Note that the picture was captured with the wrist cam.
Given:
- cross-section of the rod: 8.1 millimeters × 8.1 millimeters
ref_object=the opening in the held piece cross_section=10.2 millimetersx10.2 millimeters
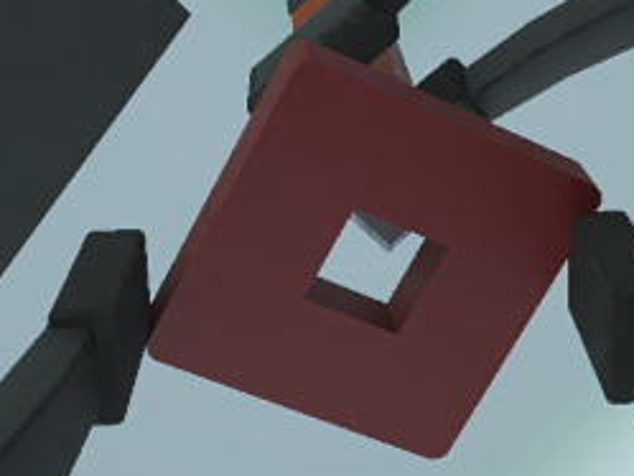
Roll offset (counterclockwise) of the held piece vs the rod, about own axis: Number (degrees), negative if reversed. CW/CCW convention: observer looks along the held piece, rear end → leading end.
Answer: 18
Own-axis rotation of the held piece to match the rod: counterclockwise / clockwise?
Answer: clockwise
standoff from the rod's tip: 2 mm
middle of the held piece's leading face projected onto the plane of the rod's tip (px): [364, 232]
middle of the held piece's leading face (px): [366, 243]
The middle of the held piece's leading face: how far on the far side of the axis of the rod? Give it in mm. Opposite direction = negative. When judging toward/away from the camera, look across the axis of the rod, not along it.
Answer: 2
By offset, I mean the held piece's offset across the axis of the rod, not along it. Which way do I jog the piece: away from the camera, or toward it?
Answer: toward
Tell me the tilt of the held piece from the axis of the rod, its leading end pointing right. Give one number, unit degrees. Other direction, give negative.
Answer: -3
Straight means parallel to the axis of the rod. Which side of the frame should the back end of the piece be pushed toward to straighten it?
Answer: Left
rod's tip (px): [391, 207]
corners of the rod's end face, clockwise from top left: [348, 208], [393, 168], [434, 206], [390, 245]
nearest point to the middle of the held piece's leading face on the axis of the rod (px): [394, 218]
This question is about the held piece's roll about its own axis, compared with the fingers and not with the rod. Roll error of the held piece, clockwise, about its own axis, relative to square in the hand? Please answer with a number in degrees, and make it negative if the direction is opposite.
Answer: 30
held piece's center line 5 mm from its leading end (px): [375, 268]
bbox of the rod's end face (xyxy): [348, 168, 434, 245]
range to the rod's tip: 13.6 cm
